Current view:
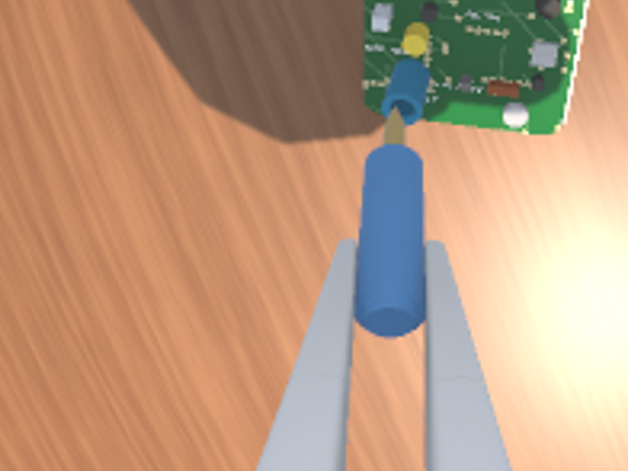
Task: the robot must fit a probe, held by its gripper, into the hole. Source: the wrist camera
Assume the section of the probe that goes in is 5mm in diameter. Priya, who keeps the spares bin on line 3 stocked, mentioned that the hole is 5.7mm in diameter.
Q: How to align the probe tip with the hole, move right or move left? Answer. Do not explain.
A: Right
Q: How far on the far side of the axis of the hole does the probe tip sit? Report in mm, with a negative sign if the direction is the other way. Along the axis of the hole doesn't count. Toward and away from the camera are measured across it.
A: -2.3
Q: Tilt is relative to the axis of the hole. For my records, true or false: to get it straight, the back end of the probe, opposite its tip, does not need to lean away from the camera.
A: False
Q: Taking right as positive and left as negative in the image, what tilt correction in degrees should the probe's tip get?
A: 9°
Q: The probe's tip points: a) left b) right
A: a
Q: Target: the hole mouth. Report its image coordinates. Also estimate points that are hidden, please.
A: [401, 110]
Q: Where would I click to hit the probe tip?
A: [395, 107]
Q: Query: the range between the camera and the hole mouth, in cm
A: 18.4 cm
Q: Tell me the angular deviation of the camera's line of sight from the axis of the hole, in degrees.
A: 40°
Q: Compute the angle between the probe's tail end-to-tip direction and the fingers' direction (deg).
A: 0°
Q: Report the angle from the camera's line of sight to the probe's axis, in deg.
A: 36°
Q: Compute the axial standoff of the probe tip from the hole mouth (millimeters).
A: 2.4 mm
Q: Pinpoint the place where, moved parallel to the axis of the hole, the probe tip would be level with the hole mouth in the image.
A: [397, 101]
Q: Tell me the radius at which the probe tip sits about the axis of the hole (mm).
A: 2.8 mm
